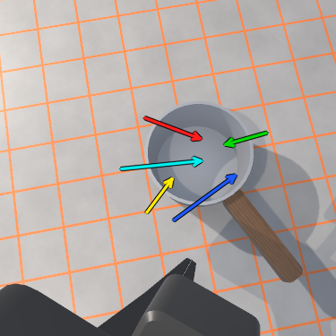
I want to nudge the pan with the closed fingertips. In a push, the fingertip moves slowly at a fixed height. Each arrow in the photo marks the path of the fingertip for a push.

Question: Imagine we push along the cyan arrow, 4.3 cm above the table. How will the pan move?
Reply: It slides along with almost no turn.
